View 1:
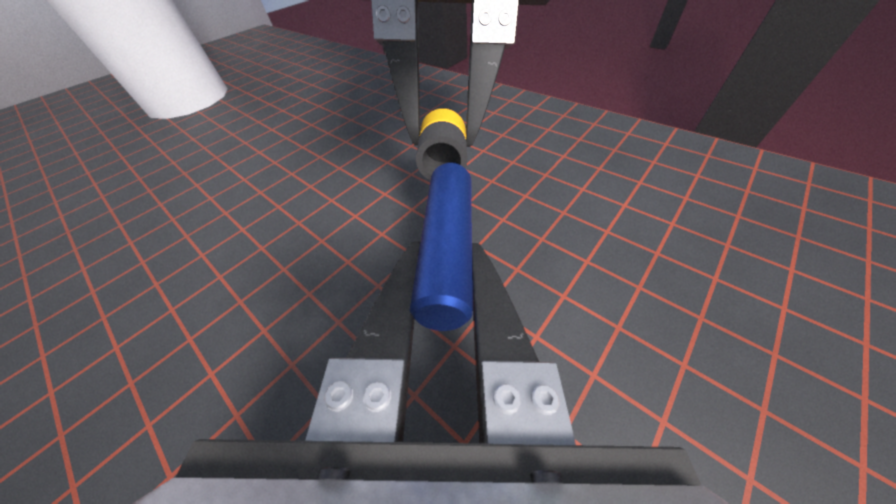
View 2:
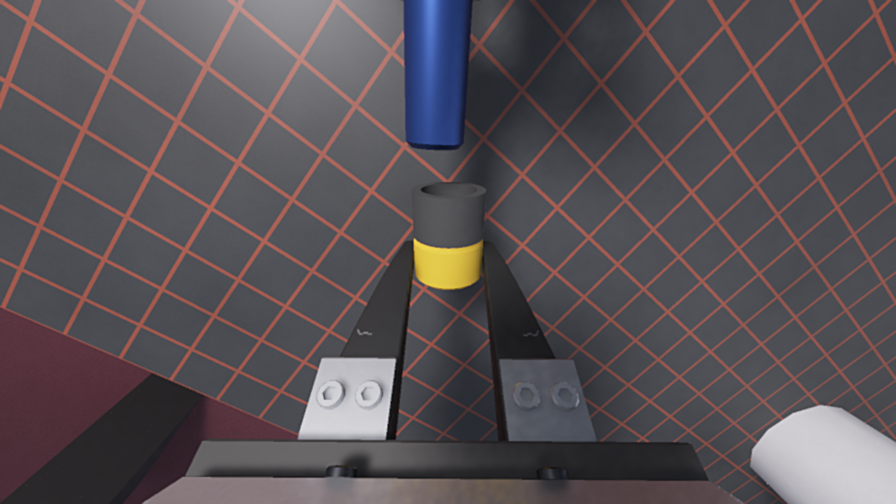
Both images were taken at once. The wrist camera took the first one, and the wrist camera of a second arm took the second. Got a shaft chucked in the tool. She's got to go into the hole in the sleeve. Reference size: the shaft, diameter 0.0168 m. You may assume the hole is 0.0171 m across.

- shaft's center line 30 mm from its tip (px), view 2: (437, 19)
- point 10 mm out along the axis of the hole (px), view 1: (441, 173)
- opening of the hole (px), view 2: (448, 189)
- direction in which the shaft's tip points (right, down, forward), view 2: [-0.04, 0.91, 0.42]
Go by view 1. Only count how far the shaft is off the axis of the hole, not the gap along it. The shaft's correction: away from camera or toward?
Toward the camera.
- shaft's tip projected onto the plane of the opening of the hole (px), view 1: (451, 164)
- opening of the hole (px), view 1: (441, 161)
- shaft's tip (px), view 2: (434, 147)
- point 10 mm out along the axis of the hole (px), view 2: (449, 154)
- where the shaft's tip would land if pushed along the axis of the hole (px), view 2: (435, 188)
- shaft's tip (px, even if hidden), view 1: (451, 179)
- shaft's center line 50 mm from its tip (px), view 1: (444, 273)
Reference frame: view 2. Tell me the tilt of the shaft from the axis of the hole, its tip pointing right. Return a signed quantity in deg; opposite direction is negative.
-2
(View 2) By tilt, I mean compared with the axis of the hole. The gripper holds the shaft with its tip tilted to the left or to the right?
The tip is tilted to the left.
